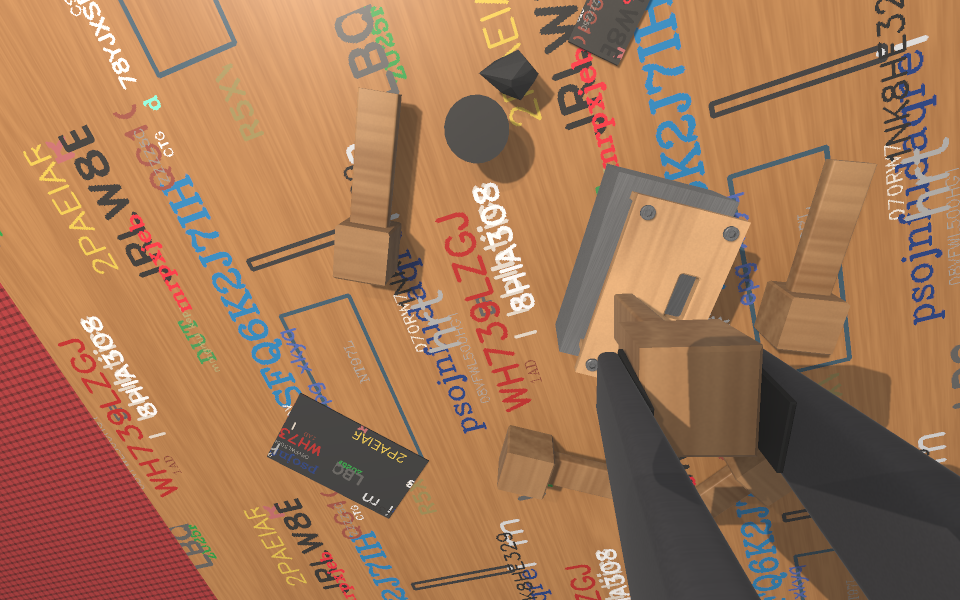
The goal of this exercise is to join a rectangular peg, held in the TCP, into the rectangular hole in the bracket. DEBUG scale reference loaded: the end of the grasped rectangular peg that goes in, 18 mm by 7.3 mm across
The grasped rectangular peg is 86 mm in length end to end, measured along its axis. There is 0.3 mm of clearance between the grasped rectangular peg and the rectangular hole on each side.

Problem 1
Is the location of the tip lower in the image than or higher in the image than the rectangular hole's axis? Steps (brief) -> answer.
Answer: Tip at (623, 317), rectangular hole at (681, 298)
Gap along the axis ≈ 10.1 mm
Pushed straight in, it lands at (619, 307)
Its miss has a component of 10.8 px down in the image
Scale that way ≈ 2.38 px/mm
Offset = 10.8 / 2.38 = 4.5 mm
So: lower
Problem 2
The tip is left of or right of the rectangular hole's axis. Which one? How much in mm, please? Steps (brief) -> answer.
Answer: Tip at (623, 317), rectangular hole at (681, 298)
Gap along the axis ≈ 10.1 mm
Pushed straight in, it lands at (619, 307)
Its miss has a component of 61.4 px left
Scale that way ≈ 2.59 px/mm
Offset = 61.4 / 2.59 = 23.7 mm
So: left, 23.7 mm
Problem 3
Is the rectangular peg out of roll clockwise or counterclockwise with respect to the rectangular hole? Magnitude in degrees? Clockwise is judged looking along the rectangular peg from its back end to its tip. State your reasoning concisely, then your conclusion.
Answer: Across its tip, its midline runs from (614, 317) to (633, 316)
Matched to the rectangular hole, that would run from (614, 314) to (633, 319)
So it's rolled about 17° counterclockwise
So: counterclockwise, 17°
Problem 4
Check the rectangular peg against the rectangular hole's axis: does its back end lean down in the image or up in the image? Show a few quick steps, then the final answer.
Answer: Tip at (623, 317)
50 mm back along its center line: (657, 355)
If it were straight, that would be at (656, 384)
The difference has a component of 27.6 px up in the image
At about 3.14 px/mm, that's 27.6 / 3.14 = 8.8 mm
Its back end leans asin(8.8 / 50) = 10° that way, so its tip points down in the image
So: up
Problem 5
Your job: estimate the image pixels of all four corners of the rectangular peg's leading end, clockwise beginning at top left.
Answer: (613, 294), (633, 293), (633, 339), (614, 340)
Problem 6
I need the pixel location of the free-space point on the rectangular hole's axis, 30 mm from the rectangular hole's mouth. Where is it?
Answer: (707, 329)
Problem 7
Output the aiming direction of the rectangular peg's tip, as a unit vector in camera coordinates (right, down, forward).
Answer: [0.09, -0.19, 0.98]
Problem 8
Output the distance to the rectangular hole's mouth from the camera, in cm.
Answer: 21.3 cm
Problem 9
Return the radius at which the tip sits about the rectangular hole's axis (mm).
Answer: 24.1 mm
